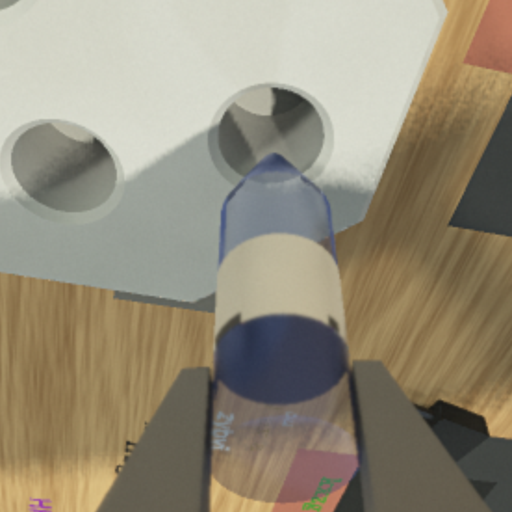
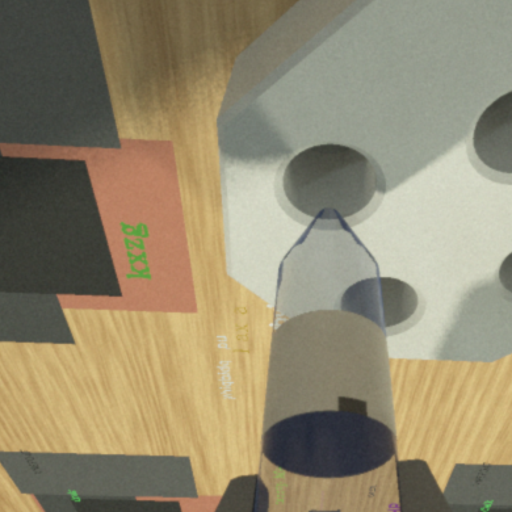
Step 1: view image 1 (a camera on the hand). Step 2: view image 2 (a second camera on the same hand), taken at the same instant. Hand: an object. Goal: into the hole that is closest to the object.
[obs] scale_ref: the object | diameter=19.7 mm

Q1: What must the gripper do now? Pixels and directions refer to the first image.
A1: It's lined up and straight, so push it straight in.
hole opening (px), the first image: [271, 143]
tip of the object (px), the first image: [273, 164]
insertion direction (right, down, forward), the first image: [-0.02, -0.72, 0.70]
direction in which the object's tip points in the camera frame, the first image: [-0.01, -0.72, 0.69]
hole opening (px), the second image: [329, 188]
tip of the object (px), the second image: [328, 216]
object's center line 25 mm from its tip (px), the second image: [328, 304]
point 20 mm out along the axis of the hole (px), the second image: [329, 248]
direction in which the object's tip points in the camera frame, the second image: [0.00, -0.63, 0.77]
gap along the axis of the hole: 9 mm
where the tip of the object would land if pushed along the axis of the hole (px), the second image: [328, 191]
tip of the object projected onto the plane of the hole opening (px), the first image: [272, 139]
